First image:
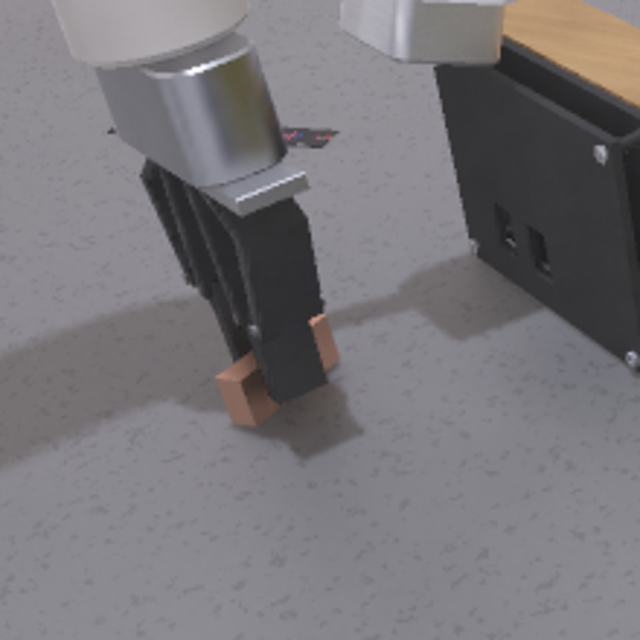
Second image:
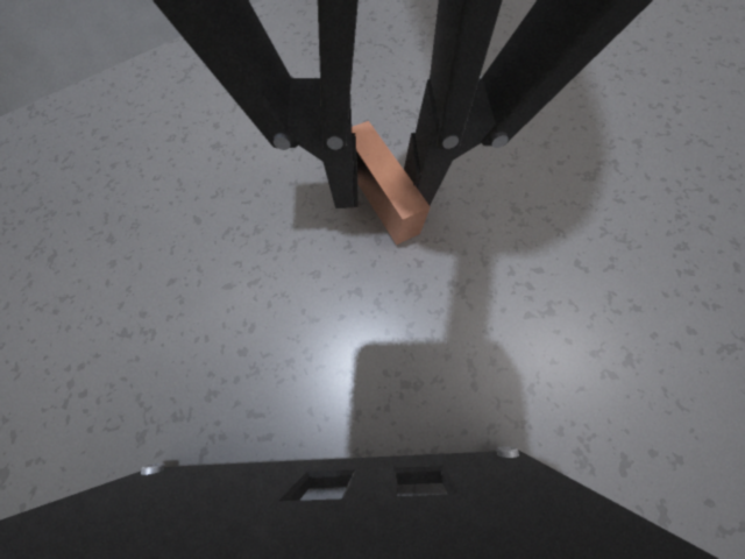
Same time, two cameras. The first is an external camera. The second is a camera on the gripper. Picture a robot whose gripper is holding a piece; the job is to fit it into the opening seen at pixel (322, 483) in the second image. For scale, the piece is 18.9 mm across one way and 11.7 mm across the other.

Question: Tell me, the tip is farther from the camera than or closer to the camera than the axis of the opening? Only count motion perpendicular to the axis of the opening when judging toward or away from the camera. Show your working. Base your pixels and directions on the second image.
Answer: The second image: tip at [412, 227], opening at [322, 483]
The first image: tip at [321, 335], opening at [538, 253]
Let g be the gap along the axis, d the offset away from the second image's camera, and s the offset to the right in the second image
s ≈ 32.2 mm
In the second image it looks 77.9 mm out along the axis: 0.97 g + 0.25 d - 0.05 s = 77.9
In the first image it looks -5.1 mm across the axis (down is positive): 0.86 d - 0.5 s = -5.1
Solving: g = 78.7 mm, d = 12.8 mm
So: farther
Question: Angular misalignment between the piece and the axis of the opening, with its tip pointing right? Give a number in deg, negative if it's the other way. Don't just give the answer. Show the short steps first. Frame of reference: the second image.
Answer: Tip at [412, 227]
30 mm back along its center line: [375, 172]
If it were straight, that would be at [404, 166]
The difference has a component of 29.9 px left
At about 2.35 px/mm, that's 29.9 / 2.35 = 12.7 mm
Its tail end leans asin(12.7 / 30) = 25° that way, so its tip points right
So: 25
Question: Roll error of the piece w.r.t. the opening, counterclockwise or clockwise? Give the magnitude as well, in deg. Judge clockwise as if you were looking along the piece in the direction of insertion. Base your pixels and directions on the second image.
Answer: counterclockwise, 7 degrees
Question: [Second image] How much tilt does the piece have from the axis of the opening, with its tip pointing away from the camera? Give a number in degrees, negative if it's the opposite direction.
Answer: 1
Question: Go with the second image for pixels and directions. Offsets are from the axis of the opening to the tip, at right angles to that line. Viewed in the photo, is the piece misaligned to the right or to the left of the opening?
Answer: Right
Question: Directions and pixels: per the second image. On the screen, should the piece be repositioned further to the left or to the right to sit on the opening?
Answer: It should be repositioned further to the left.
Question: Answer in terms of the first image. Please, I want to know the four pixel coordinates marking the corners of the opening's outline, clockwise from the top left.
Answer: [525, 225], [542, 236], [550, 281], [533, 269]
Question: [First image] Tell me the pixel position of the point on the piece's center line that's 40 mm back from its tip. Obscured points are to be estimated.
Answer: [250, 390]
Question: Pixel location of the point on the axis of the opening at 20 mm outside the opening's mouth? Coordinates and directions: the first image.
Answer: [492, 273]
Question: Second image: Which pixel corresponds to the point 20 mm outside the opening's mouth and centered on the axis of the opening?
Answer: [322, 396]
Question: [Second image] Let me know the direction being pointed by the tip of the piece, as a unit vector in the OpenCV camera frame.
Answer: [0.47, 0.83, -0.30]
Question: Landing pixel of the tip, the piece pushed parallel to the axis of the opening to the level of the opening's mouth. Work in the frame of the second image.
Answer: [440, 462]
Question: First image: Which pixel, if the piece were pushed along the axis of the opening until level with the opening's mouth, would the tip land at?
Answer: [501, 255]
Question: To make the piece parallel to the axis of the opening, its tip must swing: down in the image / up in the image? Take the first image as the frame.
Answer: down
